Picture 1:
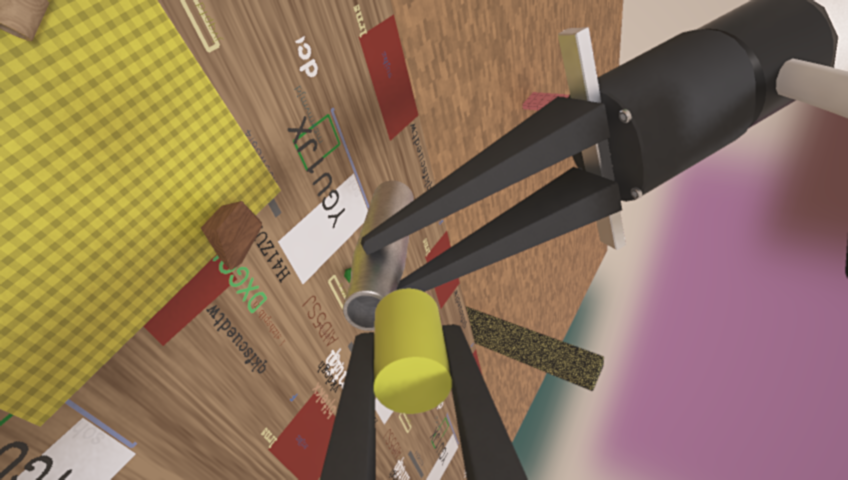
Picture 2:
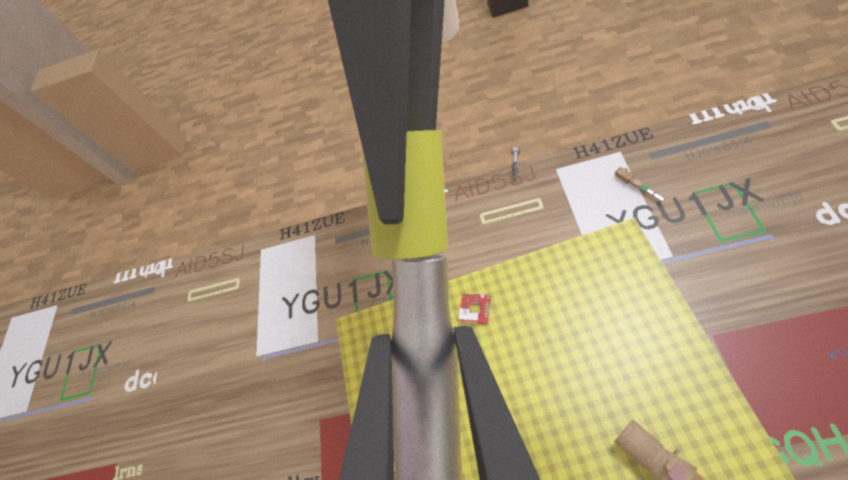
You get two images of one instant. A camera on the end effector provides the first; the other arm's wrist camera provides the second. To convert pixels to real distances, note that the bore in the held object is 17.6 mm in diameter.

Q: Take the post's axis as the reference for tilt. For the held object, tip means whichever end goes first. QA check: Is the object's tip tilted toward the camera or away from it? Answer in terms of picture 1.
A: The tip is tilted 2° away from the camera.
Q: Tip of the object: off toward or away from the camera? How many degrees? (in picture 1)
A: Away, 2°
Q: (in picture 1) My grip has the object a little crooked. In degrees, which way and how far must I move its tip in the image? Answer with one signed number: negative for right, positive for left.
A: -7°
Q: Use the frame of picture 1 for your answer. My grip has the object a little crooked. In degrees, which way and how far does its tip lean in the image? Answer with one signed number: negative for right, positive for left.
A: 7°
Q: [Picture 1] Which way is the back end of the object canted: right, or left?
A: It's canted right.
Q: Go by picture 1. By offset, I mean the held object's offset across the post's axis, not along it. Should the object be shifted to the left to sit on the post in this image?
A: Yes
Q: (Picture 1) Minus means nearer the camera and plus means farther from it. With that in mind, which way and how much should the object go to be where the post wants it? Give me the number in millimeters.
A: +5 mm
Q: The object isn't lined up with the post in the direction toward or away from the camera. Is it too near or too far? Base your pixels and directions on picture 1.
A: Too near
